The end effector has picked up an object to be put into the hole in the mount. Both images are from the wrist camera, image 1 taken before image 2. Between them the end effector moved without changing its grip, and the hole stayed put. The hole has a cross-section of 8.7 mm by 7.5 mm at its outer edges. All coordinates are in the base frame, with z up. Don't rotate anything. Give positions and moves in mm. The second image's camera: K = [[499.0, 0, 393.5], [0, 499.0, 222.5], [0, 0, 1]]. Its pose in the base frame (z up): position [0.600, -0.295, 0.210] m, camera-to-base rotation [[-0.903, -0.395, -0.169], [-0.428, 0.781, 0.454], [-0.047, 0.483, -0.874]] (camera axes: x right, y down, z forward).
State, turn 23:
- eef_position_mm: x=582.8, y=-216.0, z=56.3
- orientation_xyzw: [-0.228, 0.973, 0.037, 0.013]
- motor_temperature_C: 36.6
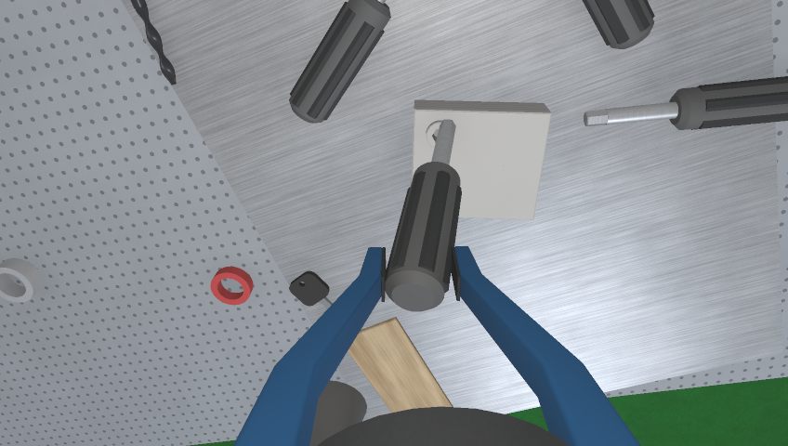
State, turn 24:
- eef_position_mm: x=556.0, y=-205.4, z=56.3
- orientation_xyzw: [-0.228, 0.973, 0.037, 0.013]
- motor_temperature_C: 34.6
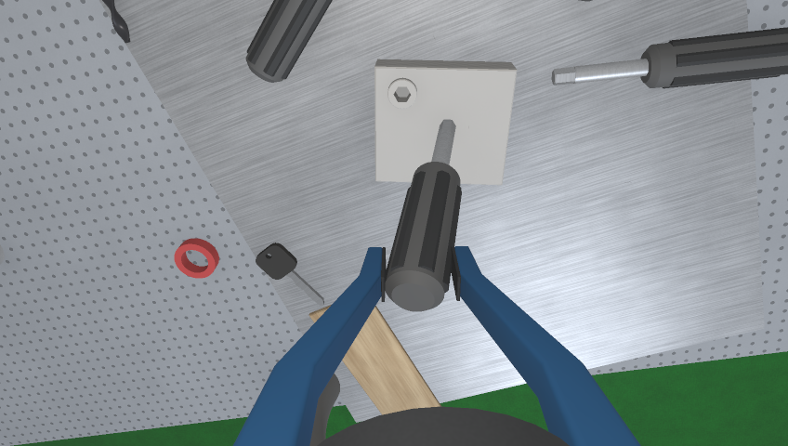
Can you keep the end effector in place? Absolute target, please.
x=556.0, y=-205.4, z=56.3
